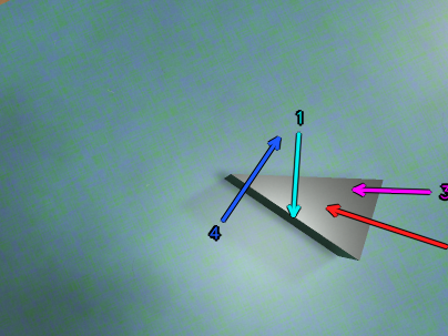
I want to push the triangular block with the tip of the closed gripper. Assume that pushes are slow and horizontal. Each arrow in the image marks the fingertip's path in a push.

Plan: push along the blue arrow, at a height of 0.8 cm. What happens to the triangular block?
It slides, and turns clockwise by about 50° (seen from above).
